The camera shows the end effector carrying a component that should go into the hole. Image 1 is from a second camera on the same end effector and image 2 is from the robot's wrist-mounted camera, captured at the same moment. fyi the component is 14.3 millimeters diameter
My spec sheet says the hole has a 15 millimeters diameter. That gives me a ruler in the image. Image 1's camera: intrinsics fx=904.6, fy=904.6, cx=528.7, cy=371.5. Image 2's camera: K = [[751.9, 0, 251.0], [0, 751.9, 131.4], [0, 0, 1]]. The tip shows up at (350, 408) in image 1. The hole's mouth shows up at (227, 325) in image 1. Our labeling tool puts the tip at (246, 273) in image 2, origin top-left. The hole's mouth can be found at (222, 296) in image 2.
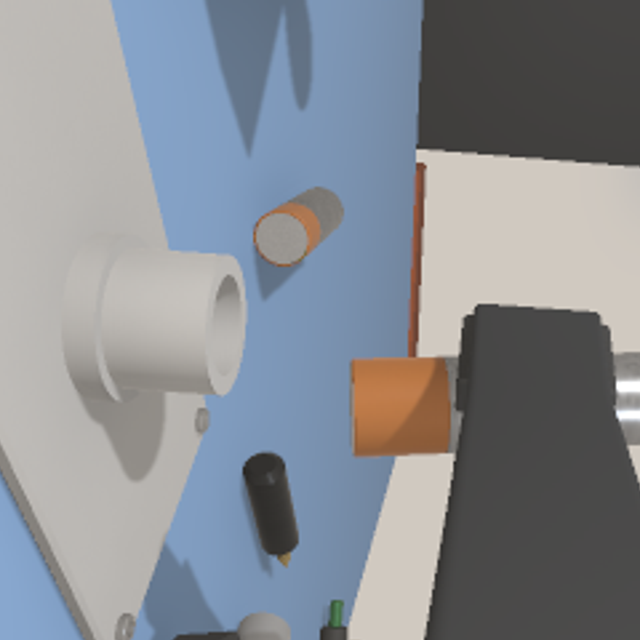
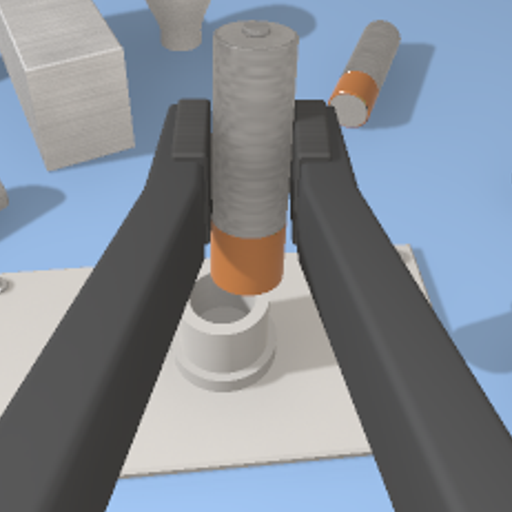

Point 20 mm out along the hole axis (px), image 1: (363, 335)
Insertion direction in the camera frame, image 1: [-1.00, -0.07, -0.05]
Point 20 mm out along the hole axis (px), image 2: (220, 233)
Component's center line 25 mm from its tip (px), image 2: (251, 163)
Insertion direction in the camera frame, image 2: [0.00, 0.78, 0.62]
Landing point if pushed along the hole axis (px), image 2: (247, 334)
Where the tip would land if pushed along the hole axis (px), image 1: (212, 398)
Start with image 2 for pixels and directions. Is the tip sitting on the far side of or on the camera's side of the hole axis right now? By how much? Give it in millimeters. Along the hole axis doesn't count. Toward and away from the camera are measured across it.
10.5 mm to the camera's side
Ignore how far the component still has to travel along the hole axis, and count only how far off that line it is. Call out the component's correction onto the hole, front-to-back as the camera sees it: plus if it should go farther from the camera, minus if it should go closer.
+10.5 mm
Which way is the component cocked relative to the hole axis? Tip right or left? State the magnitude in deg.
2 degrees left
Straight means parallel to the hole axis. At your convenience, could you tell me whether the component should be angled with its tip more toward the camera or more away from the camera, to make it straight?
Away
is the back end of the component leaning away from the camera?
yes
